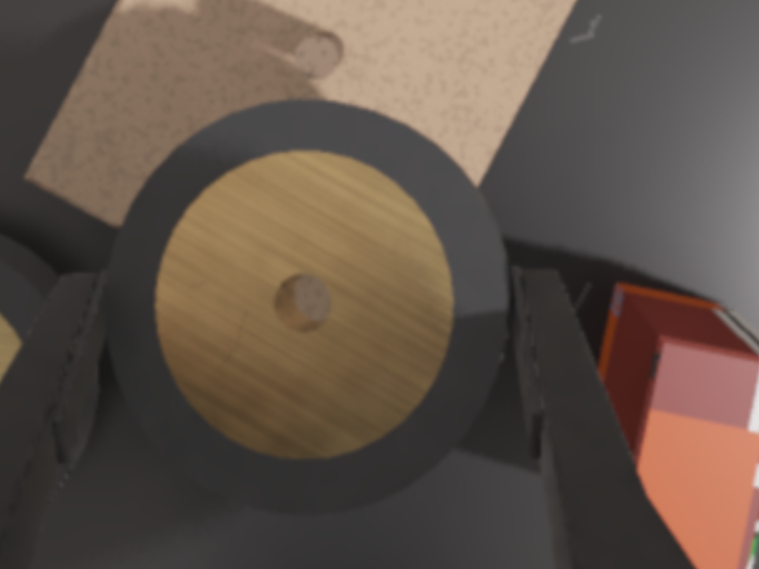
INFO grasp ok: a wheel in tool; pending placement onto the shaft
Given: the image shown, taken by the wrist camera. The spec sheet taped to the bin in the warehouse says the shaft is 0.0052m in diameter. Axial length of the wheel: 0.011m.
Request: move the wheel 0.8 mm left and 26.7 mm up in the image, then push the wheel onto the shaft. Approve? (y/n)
No. Swing the wheel's rear end 7 degrees right and 7 degrees down in the image, pivoting on its leading end. Then make that move, and push it straight on.
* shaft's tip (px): (316, 57)
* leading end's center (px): (320, 293)
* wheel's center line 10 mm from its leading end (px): (304, 301)
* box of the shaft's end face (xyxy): [294, 36, 338, 79]
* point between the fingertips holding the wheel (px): (311, 288)
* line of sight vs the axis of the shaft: 4 degrees
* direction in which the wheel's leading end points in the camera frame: [0.11, 0.13, 0.99]
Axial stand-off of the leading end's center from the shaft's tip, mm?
Can't tell exactly from nearly end-on: probably 0 to 12 mm. A look from the side would help.
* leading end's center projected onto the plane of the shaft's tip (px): (322, 284)
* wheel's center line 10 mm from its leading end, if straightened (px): (316, 313)
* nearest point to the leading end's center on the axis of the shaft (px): (314, 59)
